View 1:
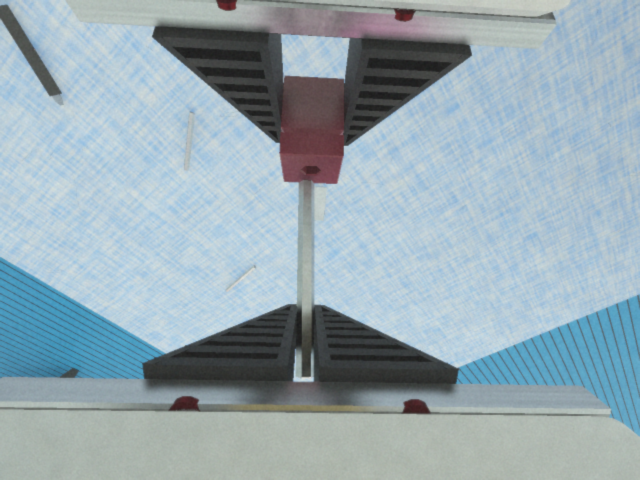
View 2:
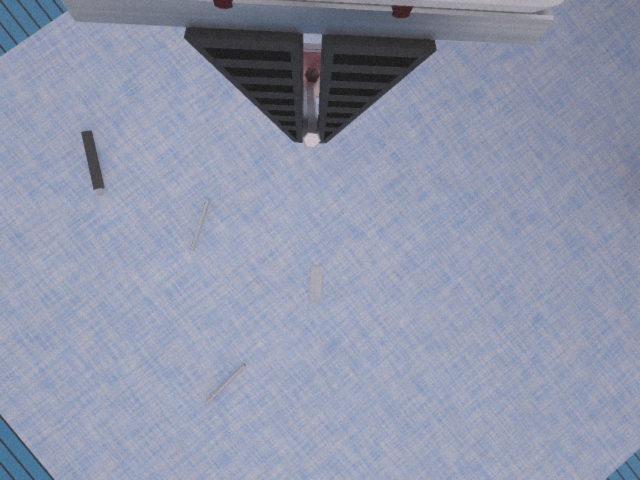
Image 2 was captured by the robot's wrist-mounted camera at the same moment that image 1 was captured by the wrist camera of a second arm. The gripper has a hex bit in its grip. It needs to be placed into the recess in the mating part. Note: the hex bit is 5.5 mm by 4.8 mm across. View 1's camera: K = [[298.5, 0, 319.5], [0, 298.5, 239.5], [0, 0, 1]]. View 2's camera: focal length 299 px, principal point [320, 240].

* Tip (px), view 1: [306, 182]
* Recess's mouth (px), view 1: [311, 170]
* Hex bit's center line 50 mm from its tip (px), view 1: [305, 335]
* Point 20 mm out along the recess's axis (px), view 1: [309, 229]
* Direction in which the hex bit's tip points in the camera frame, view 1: [-0.01, -0.96, 0.27]
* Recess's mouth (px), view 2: [312, 75]
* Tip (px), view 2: [308, 89]
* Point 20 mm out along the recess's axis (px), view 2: [311, 86]
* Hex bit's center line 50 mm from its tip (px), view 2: [310, 127]
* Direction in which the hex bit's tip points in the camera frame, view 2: [-0.04, -0.64, 0.77]
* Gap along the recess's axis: 1 mm
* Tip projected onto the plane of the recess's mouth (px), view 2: [308, 88]
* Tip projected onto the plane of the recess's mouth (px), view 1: [306, 178]

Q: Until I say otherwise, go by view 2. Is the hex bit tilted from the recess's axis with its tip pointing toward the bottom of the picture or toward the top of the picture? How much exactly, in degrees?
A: 0.0 degrees

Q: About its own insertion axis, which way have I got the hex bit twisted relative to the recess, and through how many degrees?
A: Clockwise, through 7.7 degrees.

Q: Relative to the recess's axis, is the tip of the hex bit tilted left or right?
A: Left

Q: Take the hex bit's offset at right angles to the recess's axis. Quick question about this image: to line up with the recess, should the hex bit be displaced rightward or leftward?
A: It should be displaced rightward.

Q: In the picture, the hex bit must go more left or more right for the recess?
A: More right

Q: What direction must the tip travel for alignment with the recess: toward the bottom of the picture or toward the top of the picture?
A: Up

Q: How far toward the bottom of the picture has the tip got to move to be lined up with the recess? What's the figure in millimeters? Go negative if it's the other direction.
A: -5
